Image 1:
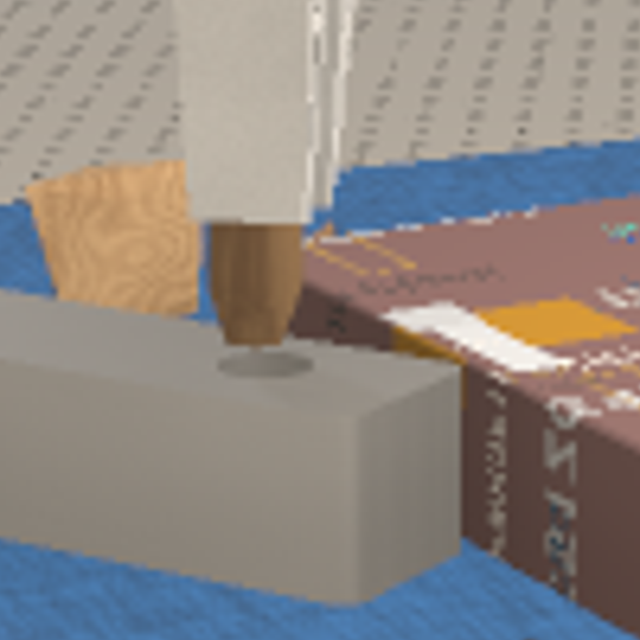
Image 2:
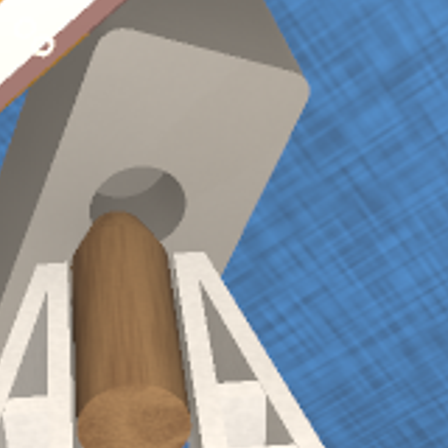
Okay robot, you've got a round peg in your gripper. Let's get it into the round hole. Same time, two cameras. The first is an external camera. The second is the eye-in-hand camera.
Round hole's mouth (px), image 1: (265,365)
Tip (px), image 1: (253,342)
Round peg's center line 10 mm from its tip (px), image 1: (255,261)
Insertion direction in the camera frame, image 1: [0.00, 0.99, 0.16]
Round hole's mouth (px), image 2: (137,208)
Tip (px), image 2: (117,234)
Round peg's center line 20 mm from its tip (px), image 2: (125,334)
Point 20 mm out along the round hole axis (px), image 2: (165,306)
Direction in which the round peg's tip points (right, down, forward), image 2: [0.00, -0.63, 0.77]
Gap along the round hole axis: 2 mm
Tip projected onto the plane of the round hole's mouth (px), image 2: (114,225)
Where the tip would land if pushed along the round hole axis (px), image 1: (253,358)
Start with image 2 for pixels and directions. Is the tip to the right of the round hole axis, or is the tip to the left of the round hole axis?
Left
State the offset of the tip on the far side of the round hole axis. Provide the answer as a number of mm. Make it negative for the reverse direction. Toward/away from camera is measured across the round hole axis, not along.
2
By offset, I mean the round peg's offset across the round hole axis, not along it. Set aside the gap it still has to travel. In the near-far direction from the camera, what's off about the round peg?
It's too far from the camera.
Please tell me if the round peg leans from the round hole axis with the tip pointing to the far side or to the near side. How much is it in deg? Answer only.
2° to the far side
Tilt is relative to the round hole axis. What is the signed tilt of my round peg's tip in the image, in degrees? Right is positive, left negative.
5°
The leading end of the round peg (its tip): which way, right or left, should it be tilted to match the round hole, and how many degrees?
Left, 5°
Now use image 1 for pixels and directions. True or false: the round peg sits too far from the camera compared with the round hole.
True
